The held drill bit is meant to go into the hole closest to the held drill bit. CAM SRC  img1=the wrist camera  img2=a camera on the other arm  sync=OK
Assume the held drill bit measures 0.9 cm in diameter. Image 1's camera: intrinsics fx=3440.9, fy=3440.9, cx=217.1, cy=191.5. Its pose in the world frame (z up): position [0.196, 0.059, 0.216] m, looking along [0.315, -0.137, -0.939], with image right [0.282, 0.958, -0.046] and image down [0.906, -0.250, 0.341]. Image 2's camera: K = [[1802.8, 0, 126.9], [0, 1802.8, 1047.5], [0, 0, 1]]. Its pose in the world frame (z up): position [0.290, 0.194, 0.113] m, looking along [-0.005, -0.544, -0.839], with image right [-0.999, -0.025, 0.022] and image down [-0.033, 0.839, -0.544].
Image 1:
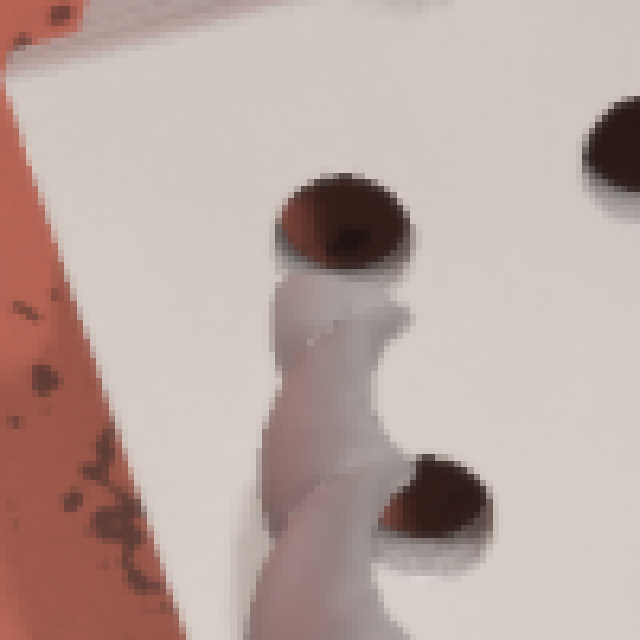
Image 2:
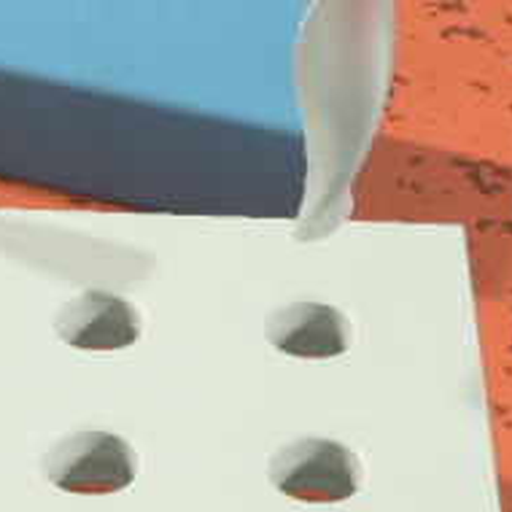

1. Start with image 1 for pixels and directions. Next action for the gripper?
It's lined up and straight, so slide it straight in.
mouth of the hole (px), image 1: x=343, y=240
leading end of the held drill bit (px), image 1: x=342, y=306
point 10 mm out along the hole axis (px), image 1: x=341, y=296
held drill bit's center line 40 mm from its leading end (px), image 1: x=333, y=588
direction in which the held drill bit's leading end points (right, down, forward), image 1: [0.05, -0.34, 0.94]
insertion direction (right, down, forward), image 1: [0.05, -0.34, 0.94]
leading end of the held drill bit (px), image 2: x=323, y=217
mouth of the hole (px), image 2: x=310, y=327
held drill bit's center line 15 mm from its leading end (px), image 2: x=342, y=59
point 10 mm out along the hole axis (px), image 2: x=321, y=235
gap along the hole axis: 11.8 mm
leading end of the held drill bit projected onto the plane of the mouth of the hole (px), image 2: x=309, y=327
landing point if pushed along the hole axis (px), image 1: x=344, y=241
